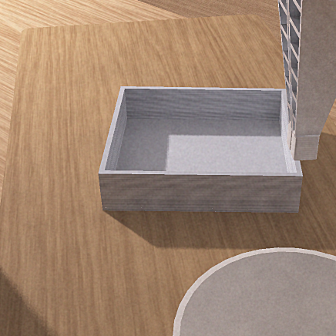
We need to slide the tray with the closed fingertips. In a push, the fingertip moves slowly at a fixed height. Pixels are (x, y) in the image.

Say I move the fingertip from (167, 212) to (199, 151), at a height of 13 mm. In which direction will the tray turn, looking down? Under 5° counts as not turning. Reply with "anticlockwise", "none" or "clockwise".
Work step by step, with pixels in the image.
In the image, it goes mostly up.
The center of mass is at (202, 150).
The push's line passes through the center of mass.
Pushing up, through the center of mass, slides it with almost no turn.
Answer: none
